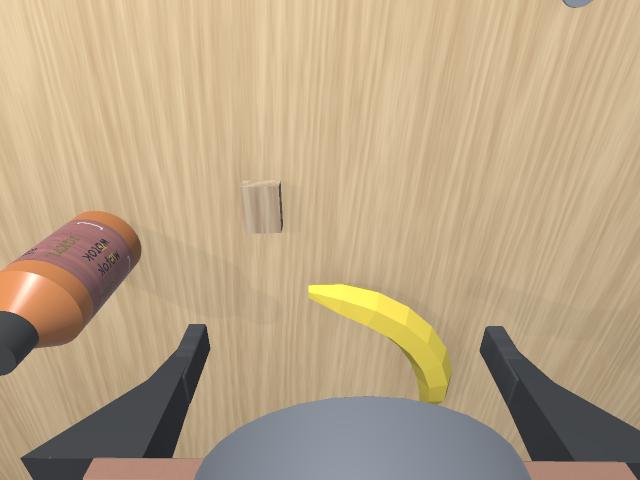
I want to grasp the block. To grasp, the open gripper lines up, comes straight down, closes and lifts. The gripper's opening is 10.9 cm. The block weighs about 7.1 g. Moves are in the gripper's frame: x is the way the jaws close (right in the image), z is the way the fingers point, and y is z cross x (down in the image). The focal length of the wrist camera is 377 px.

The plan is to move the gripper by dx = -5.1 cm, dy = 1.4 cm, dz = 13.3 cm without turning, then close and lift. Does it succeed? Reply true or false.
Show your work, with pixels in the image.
Open fingertips: [190, 223] and [340, 224]
Their height above the table: 0.4 cm
Way in: clear.
The fingers overlap it by 0.9 cm from their tips.
Width at the pads: 2.5 cm
Once gripped, the pads press on it head-on.
Weight: about 7.1 g
Center of mass: [262, 207], 1.5 cm horizontally from the middle of where it's gripped
The pads can hold that.
Answer: true
